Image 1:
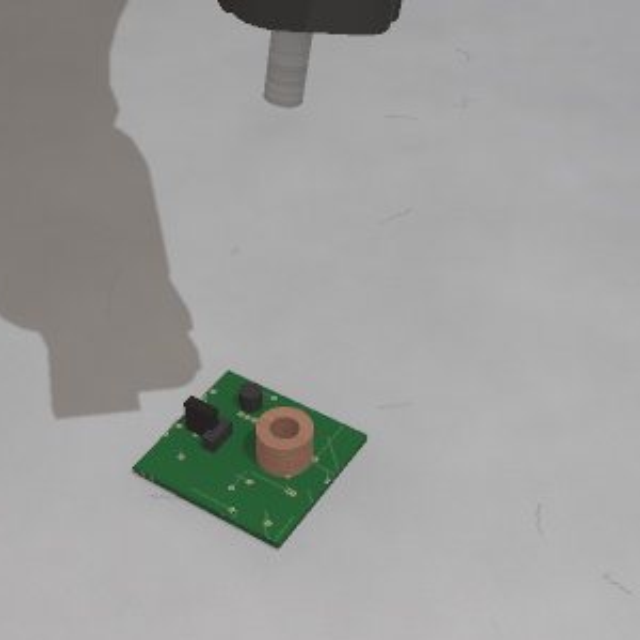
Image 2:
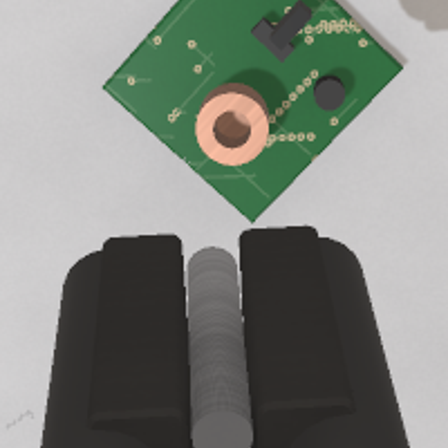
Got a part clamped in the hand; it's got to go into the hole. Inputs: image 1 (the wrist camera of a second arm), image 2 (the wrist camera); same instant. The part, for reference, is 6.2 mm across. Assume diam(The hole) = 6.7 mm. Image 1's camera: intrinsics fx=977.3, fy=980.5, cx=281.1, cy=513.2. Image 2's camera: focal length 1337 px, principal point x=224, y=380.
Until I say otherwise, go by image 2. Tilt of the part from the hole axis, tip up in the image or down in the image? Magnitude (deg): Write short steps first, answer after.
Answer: Tip at x=212, y=269
30 mm back along its center line: x=220, y=402
If it were straight, that would be at x=198, y=364
The difference has a component of 40.1 px down in the image
At about 8.85 px/mm, that's 40.1 / 8.85 = 4.5 mm
Its rear end leans asin(4.5 / 30) = 9° that way, so its tip points up in the image
Final answer: 9 degrees up
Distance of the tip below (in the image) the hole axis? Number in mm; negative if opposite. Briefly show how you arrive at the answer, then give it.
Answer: Tip at x=212, y=269, hole at x=232, y=129
Gap along the axis ≈ 75.4 mm
Pushed straight in, it lands at x=232, y=129
Its miss has a component of 0.1 px up in the image
Scale that way ≈ 5.67 px/mm
Offset = 0.1 / 5.67 = 0.0 mm
Final answer: 0.0
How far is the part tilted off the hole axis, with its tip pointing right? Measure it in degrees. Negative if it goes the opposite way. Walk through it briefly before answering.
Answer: Tip at x=212, y=269
30 mm back along its center line: x=220, y=402
If it were straight, that would be at x=198, y=364
The difference has a component of 21.5 px right
At about 9.65 px/mm, that's 21.5 / 9.65 = 2.2 mm
Its rear end leans asin(2.2 / 30) = 4° that way, so its tip points left
Final answer: -4
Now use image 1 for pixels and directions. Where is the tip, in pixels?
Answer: x=283, y=98
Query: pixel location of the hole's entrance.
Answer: x=284, y=427
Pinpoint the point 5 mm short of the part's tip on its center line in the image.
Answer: x=287, y=66
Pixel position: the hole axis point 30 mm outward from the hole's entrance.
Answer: x=284, y=321
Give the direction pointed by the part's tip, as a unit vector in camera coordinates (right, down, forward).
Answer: [-0.13, 0.69, 0.72]
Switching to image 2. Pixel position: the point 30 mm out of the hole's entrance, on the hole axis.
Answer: x=225, y=174
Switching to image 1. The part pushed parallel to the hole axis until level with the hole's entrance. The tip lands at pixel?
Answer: x=284, y=427
